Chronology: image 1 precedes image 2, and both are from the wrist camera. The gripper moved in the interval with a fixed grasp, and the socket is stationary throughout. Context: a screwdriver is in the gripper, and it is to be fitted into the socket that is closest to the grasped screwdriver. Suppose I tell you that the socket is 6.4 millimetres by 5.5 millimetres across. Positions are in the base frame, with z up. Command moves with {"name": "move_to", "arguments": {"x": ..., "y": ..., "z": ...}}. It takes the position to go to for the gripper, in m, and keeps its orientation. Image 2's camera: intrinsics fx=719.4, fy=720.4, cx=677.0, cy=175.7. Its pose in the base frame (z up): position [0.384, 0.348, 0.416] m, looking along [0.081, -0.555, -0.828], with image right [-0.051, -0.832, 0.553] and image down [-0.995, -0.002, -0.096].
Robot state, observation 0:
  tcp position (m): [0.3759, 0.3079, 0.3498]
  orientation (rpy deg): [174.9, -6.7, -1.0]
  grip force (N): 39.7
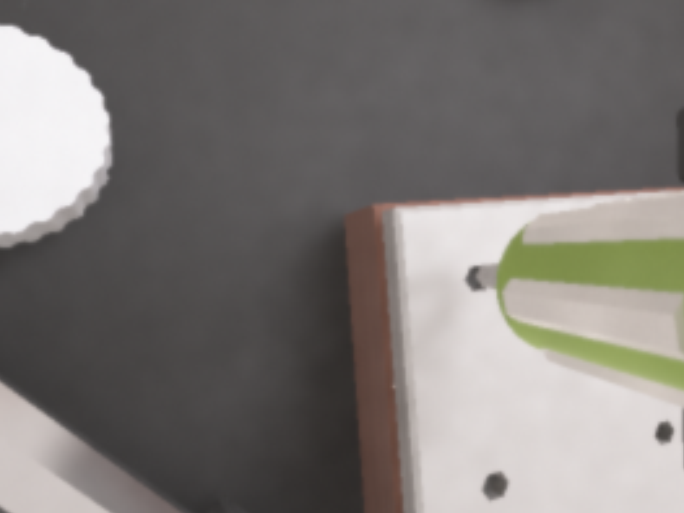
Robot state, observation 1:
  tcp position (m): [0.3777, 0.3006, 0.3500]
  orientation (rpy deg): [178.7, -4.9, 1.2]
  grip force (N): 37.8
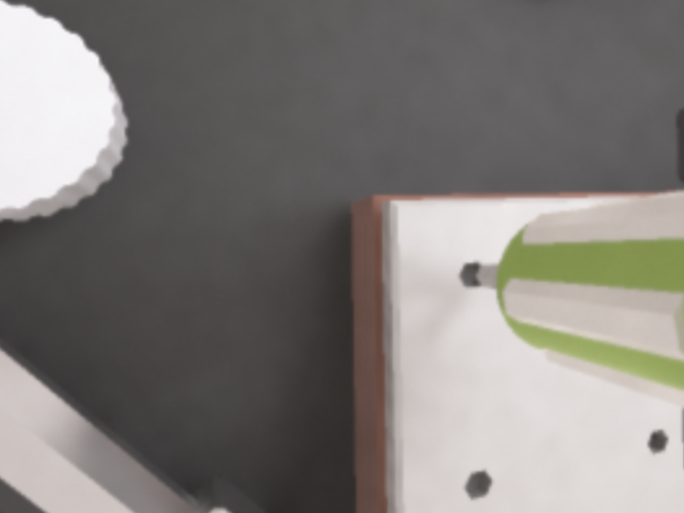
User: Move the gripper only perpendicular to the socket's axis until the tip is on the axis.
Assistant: {"name": "move_to", "arguments": {"x": 0.3776, "y": 0.3006, "z": 0.3500}}
